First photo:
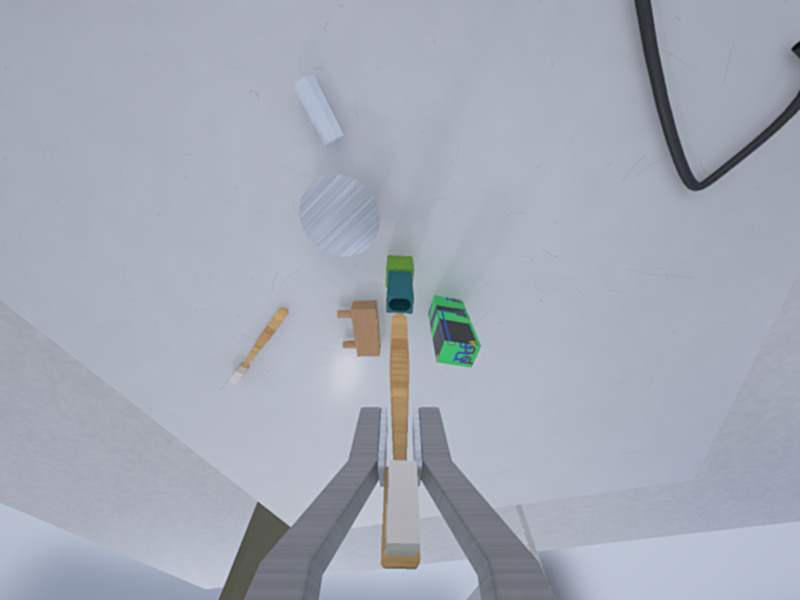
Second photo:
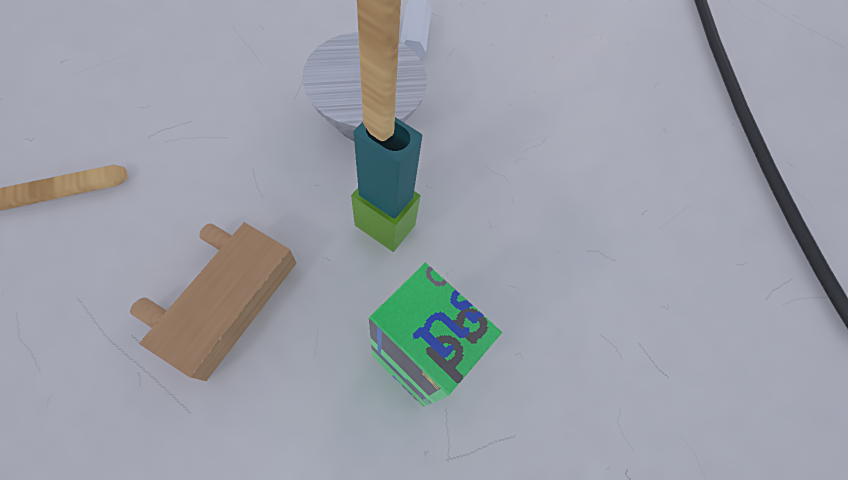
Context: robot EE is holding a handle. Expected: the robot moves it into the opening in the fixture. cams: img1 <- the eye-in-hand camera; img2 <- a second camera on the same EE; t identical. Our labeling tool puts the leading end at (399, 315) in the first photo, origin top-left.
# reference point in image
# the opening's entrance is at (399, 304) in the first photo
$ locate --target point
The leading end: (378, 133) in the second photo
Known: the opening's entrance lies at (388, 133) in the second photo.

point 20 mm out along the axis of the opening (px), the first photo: (399, 321)
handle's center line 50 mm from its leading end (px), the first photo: (399, 368)
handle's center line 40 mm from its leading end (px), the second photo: (378, 28)
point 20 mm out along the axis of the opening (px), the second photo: (389, 91)
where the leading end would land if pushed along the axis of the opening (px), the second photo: (378, 143)
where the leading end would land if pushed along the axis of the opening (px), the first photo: (399, 311)
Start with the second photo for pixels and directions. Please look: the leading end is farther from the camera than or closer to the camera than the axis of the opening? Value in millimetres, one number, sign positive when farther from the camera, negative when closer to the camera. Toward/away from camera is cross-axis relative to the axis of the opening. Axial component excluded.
-4.2
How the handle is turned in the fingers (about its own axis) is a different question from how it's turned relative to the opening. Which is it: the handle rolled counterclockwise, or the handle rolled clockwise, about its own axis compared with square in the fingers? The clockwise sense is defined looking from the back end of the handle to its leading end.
clockwise
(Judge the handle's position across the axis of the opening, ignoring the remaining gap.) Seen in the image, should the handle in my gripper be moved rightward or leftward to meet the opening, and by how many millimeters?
Rightward, 3.2 mm
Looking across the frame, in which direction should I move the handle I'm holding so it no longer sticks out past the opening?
To the right.
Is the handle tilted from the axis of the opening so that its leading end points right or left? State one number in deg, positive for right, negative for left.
0
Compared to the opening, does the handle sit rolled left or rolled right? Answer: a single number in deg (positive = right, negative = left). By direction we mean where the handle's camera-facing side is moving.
-2
